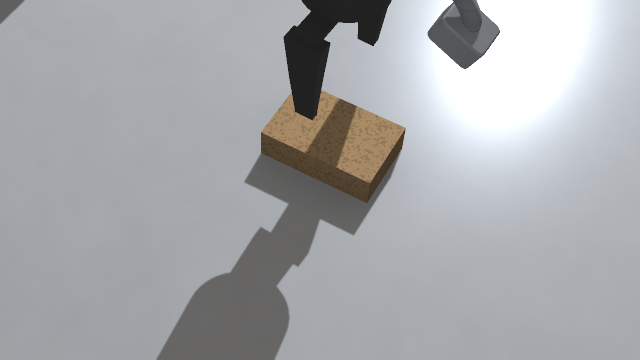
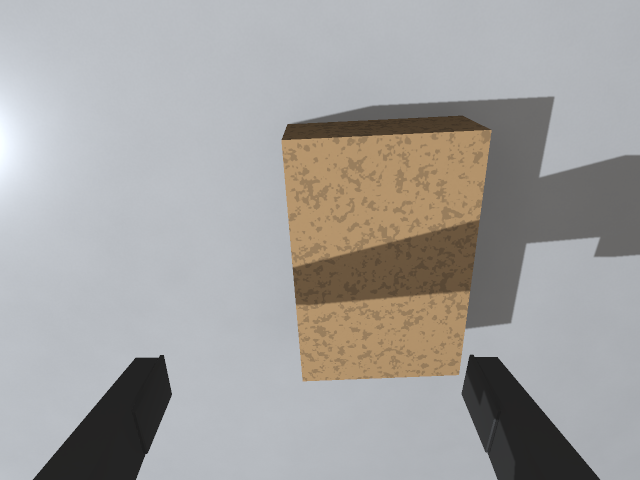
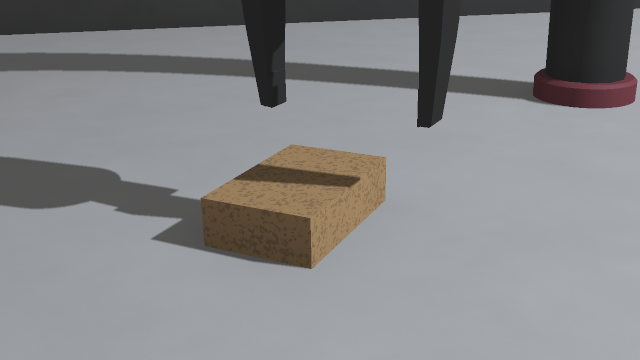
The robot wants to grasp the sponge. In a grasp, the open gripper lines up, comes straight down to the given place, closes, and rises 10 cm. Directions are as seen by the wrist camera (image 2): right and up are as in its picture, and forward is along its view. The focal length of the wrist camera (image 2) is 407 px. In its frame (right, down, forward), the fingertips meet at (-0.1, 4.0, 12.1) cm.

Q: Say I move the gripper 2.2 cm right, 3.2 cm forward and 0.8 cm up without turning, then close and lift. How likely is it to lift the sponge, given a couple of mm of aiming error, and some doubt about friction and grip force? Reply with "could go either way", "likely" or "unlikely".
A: unlikely
